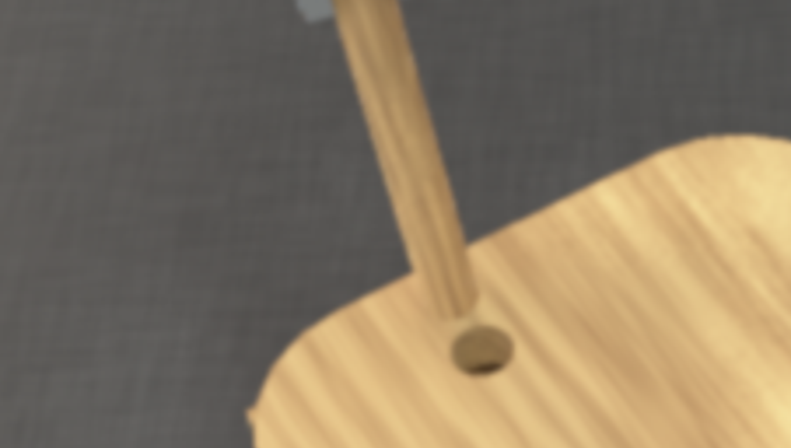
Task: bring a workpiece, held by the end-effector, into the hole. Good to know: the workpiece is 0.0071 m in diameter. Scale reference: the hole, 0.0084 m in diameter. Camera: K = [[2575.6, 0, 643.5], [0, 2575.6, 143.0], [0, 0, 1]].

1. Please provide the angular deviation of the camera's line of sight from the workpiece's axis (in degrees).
40
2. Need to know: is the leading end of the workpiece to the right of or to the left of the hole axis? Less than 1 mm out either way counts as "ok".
left
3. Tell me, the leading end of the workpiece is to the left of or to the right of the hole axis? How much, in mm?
2.6 mm left
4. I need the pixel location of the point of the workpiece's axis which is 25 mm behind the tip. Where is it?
(414, 171)
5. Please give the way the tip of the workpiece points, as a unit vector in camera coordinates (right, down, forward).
[0.13, 0.66, 0.74]
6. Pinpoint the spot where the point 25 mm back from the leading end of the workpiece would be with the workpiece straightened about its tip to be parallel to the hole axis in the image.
(425, 167)
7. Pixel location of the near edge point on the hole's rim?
(487, 376)
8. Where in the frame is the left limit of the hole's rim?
(449, 357)
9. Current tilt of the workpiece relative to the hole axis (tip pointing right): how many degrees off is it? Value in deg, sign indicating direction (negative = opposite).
3
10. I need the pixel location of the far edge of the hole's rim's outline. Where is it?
(477, 325)
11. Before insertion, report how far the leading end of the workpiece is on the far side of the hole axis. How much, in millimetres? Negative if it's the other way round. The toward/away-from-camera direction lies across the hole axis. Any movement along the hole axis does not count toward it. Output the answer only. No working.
7.1
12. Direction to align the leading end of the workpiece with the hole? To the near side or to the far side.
near side
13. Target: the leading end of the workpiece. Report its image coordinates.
(451, 299)
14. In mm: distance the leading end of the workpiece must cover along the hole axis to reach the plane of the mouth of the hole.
2.6 mm
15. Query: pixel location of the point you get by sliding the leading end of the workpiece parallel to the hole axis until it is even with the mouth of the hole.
(454, 312)
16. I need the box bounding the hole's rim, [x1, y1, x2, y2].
[449, 324, 514, 376]
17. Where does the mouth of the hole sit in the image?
(482, 350)
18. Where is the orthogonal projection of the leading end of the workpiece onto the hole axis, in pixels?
(479, 337)
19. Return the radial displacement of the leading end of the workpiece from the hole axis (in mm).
7.6
